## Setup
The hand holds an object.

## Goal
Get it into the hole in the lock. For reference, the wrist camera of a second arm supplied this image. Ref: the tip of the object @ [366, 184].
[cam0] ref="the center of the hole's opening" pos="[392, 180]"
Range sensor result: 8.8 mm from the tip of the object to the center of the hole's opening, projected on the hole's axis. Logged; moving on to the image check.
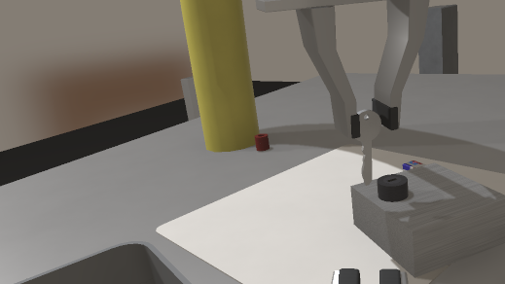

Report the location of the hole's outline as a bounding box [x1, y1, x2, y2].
[386, 178, 397, 182]
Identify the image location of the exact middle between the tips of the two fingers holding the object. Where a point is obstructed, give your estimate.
[366, 127]
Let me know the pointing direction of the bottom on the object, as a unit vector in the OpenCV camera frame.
[0.04, 0.94, 0.34]
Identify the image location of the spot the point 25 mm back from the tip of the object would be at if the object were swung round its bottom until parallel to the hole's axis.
[364, 150]
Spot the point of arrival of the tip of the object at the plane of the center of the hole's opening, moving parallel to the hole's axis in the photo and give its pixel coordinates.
[367, 196]
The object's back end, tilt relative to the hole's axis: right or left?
right
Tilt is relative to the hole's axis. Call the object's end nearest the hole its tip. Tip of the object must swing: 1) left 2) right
2
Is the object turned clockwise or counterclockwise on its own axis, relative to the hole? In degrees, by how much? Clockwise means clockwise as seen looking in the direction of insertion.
Hard to tell from this view: probably between 18° clockwise and 26° counterclockwise. A closer look or another angle would help.
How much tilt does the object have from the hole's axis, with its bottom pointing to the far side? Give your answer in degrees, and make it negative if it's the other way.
3
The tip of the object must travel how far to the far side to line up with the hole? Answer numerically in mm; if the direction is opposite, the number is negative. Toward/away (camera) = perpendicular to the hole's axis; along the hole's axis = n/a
25.9
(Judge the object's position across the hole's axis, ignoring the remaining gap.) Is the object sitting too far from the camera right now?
No
